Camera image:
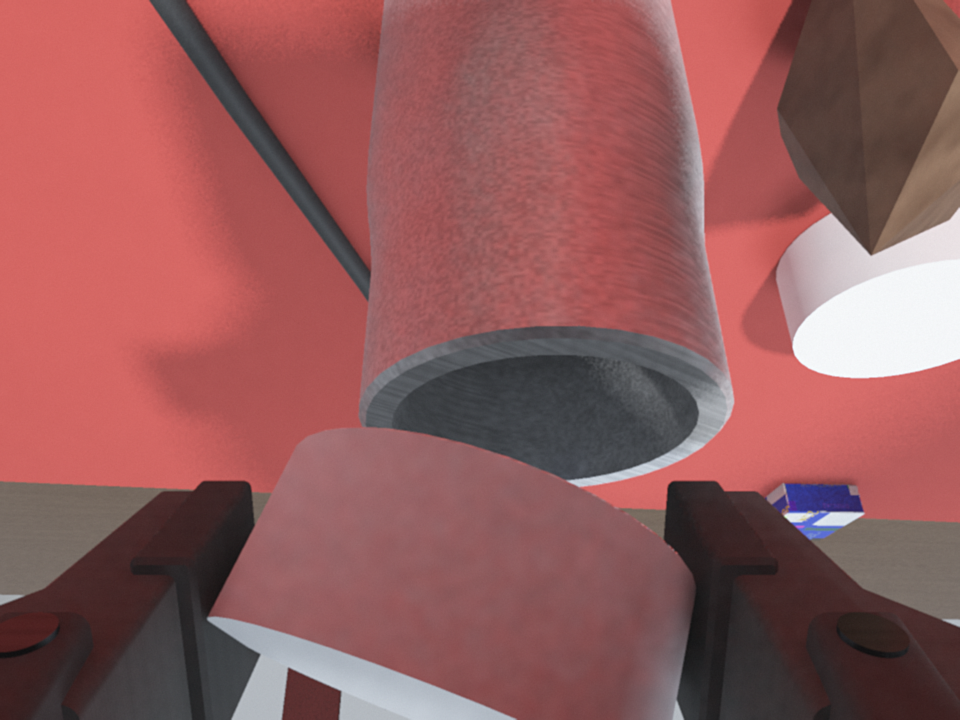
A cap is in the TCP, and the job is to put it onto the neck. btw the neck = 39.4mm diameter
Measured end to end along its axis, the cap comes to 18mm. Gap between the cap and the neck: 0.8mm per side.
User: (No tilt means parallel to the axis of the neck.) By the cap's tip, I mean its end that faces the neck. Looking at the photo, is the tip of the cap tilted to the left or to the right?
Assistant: To the right.
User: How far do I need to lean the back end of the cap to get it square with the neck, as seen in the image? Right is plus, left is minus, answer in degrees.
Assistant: 19°
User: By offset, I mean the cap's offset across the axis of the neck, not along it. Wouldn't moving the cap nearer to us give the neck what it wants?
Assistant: Yes
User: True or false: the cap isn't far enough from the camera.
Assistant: False
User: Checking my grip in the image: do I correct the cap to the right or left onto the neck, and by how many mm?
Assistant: Right, 6.5 mm
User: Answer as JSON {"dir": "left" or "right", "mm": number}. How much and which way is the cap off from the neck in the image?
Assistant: {"dir": "left", "mm": 6.5}
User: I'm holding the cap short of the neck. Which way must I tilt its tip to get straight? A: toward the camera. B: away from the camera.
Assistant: A
